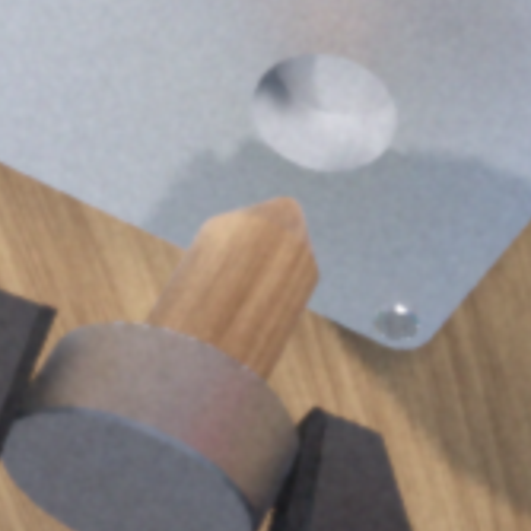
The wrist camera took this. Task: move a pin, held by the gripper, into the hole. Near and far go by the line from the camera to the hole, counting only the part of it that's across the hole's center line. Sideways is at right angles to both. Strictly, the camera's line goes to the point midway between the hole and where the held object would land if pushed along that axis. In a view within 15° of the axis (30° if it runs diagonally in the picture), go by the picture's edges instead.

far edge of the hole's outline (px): (308, 167)
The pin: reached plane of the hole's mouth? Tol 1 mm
no
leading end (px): (288, 206)
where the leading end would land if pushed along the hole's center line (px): (309, 138)
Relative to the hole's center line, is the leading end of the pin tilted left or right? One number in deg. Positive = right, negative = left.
9.6
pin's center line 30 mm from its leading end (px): (170, 415)
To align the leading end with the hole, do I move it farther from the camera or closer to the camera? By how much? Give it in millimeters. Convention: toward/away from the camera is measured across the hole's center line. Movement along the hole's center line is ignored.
closer, 4.1 mm
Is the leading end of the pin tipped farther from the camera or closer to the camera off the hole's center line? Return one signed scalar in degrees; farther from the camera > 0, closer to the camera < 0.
-12.8
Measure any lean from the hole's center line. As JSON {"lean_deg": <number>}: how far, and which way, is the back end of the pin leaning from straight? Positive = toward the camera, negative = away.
{"lean_deg": -12.8}
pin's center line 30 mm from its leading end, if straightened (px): (232, 390)
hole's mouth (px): (324, 114)
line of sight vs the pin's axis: 52.5°
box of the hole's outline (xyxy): [252, 53, 395, 171]
